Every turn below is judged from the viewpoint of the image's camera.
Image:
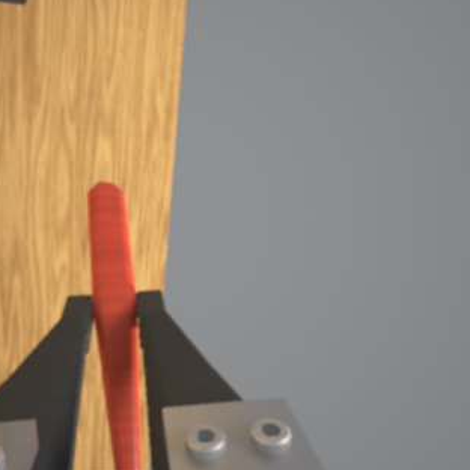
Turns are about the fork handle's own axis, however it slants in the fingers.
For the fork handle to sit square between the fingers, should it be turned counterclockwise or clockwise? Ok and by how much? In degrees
Counterclockwise, 16.2°
